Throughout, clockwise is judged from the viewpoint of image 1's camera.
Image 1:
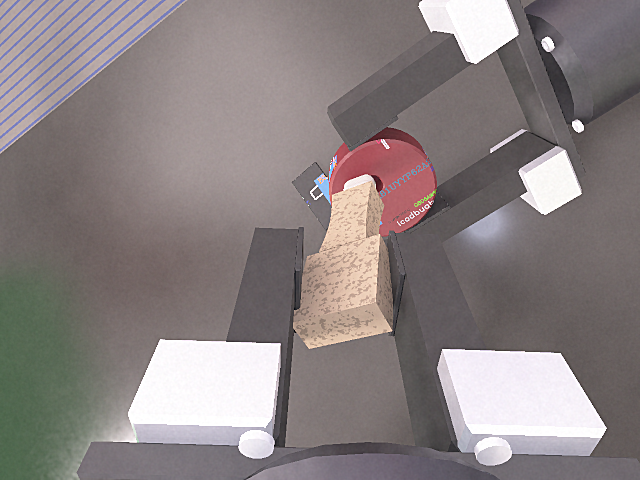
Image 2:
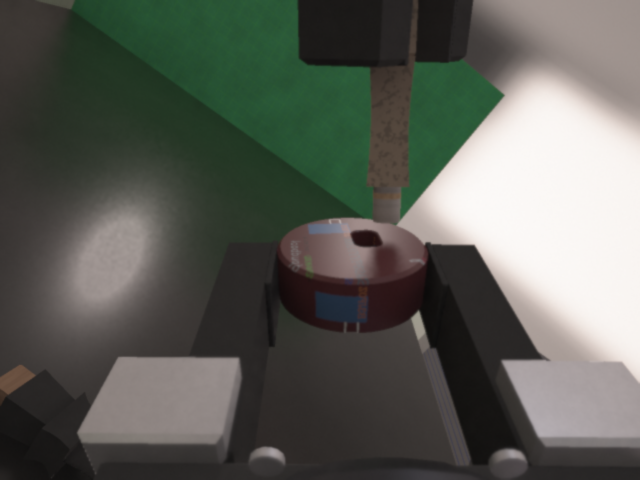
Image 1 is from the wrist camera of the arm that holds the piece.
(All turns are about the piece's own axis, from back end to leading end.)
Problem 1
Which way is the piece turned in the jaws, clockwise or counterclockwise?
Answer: Counterclockwise
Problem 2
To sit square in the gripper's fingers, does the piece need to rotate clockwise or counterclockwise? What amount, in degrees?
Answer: Clockwise, 30 degrees
